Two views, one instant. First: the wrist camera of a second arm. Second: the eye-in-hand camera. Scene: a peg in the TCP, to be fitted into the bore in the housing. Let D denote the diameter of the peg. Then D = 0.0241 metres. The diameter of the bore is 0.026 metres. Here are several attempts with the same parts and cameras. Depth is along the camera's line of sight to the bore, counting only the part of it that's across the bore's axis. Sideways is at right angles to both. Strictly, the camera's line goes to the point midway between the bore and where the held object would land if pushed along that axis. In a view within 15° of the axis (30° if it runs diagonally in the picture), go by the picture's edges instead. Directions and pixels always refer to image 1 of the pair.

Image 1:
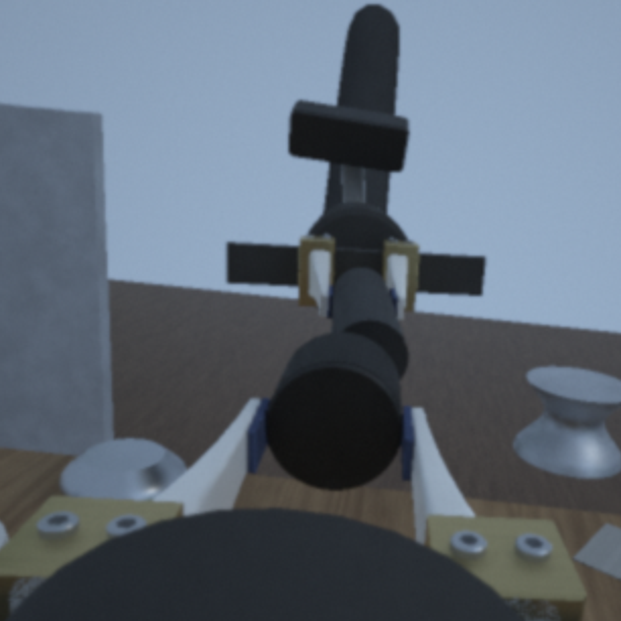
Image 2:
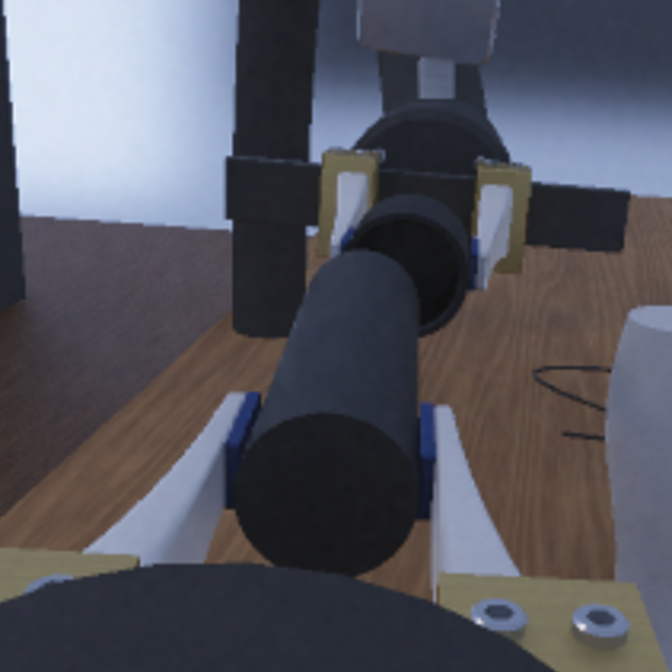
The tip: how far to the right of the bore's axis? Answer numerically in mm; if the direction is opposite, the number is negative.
6.8
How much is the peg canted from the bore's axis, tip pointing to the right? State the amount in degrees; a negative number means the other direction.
3
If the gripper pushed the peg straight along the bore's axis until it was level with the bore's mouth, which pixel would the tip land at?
(367, 389)
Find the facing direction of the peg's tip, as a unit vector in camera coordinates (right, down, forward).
[0.08, 0.31, -0.95]
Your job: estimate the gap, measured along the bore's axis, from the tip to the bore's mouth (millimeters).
28.3 mm

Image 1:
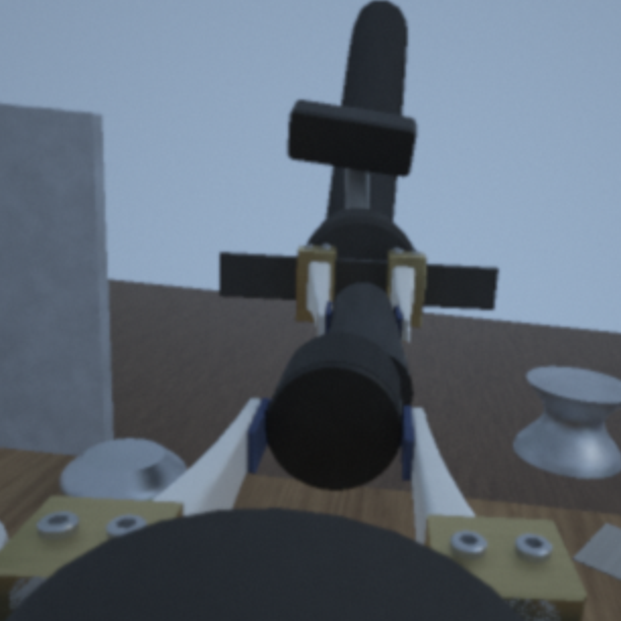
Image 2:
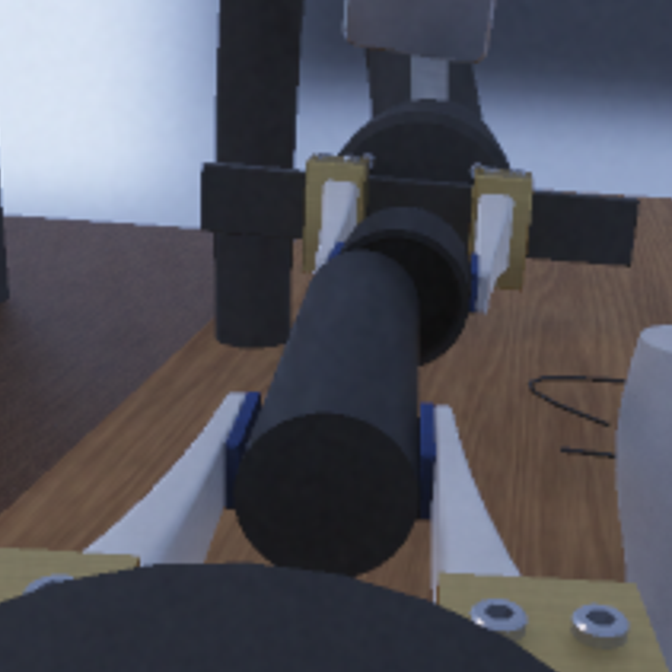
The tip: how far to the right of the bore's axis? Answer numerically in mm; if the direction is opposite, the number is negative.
7.3
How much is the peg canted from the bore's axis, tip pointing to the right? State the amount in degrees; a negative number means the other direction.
3
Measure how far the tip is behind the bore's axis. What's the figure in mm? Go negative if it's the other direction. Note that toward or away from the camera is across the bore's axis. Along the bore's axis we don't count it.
0.7
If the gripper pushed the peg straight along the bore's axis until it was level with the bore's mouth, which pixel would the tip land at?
(368, 395)
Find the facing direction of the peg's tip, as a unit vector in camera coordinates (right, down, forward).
[0.07, 0.31, -0.95]
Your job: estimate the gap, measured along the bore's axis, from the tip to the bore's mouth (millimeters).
1.3 mm

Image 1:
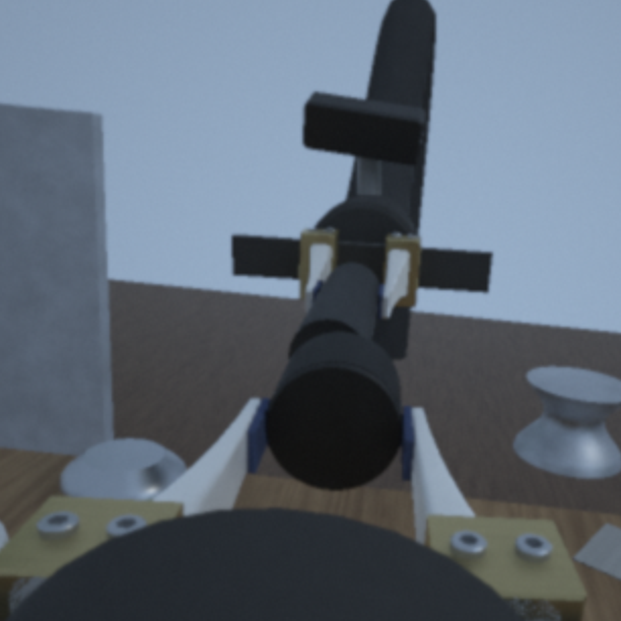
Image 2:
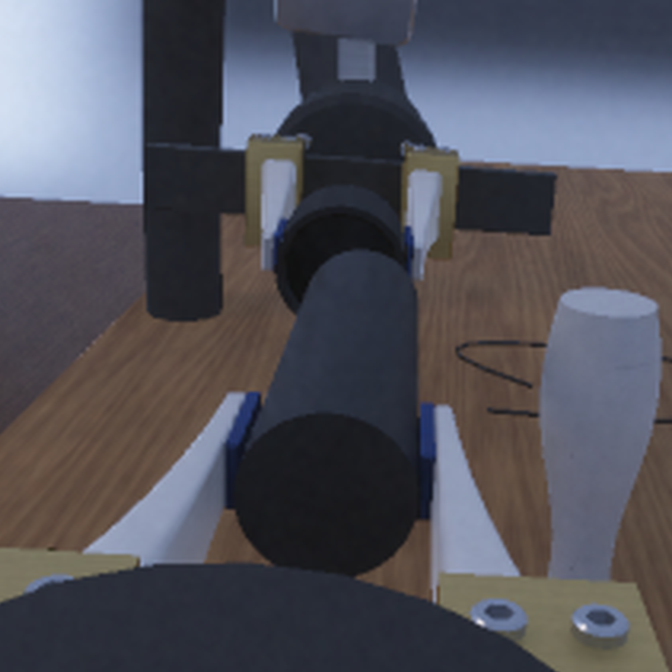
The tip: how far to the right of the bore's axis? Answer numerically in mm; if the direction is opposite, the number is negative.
-5.4
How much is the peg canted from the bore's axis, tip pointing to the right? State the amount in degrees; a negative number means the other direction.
-2
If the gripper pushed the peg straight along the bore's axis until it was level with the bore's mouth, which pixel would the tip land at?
(320, 387)
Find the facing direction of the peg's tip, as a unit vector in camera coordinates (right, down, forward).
[-0.01, 0.33, -0.95]
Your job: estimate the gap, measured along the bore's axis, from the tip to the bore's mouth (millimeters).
26.9 mm

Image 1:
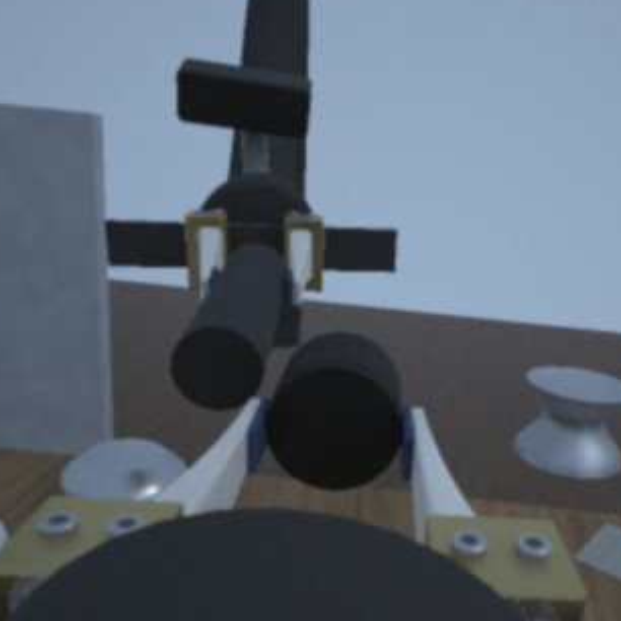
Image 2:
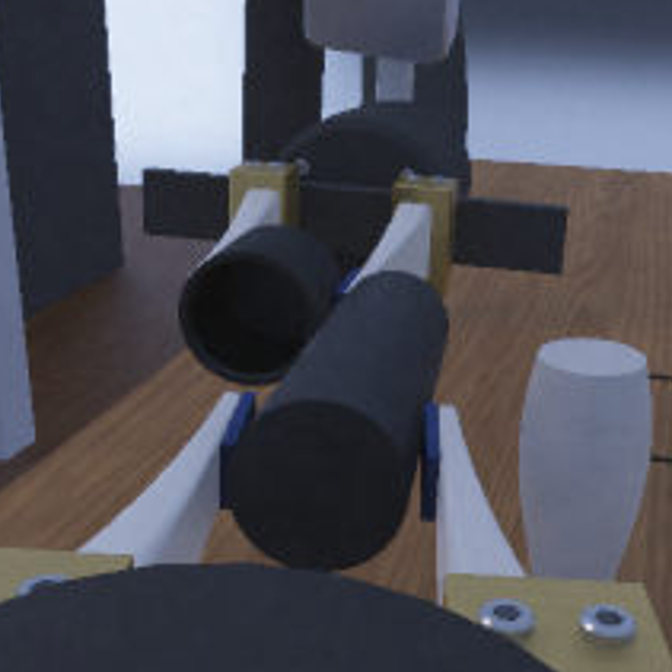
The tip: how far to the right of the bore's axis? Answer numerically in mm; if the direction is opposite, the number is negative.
-31.4
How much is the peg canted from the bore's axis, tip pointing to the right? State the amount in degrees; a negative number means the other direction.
6
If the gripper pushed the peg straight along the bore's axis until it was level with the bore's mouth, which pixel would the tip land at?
(215, 371)
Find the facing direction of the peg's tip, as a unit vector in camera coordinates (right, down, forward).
[0.08, 0.40, -0.91]
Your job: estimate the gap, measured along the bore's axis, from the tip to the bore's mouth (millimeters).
1.5 mm

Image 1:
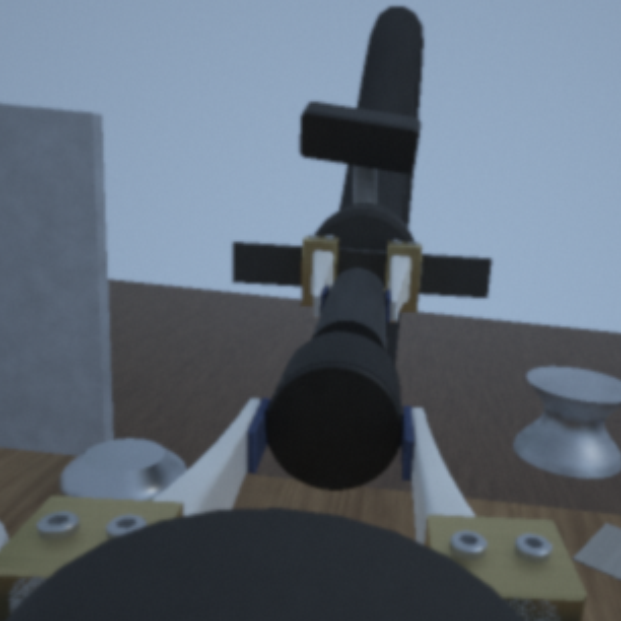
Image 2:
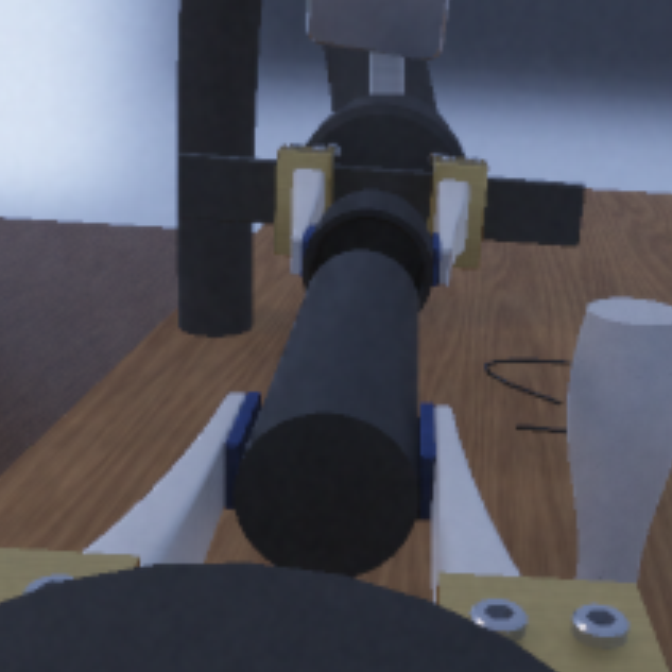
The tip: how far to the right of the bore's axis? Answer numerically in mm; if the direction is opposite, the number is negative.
0.0
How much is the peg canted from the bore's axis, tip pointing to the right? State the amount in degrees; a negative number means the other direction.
0
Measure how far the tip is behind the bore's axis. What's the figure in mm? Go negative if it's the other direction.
0.0
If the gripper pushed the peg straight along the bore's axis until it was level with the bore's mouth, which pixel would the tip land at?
(341, 389)
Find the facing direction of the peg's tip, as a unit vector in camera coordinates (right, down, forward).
[0.02, 0.31, -0.95]
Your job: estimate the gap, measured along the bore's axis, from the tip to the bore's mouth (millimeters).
27.4 mm

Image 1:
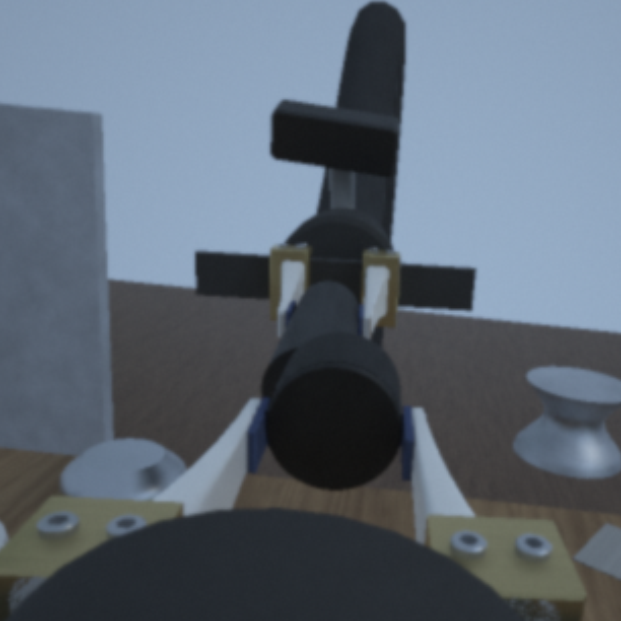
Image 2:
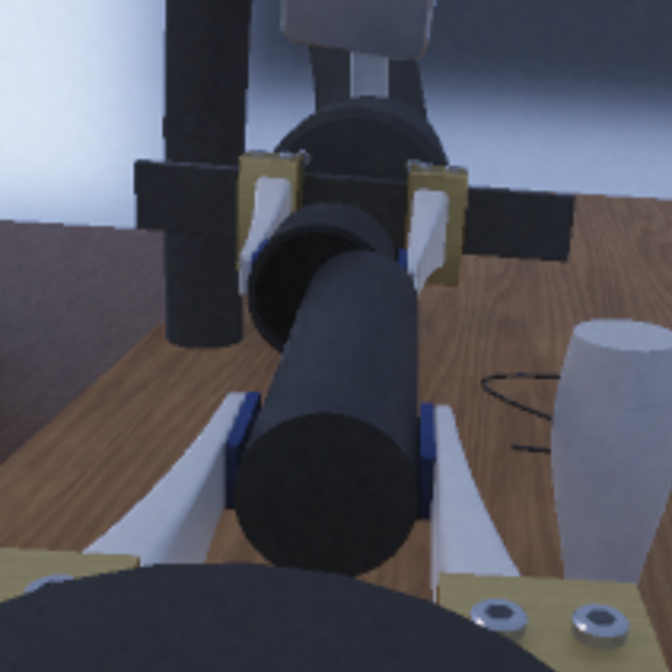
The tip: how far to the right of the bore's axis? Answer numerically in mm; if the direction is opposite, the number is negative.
-8.7
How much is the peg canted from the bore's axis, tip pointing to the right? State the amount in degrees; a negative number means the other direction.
1
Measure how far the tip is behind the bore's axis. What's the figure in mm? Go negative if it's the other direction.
2.8
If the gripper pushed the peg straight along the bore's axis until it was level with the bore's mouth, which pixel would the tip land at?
(306, 391)
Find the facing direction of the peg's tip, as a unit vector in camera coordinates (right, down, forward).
[0.04, 0.31, -0.95]
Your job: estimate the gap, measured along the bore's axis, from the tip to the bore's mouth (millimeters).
0.3 mm
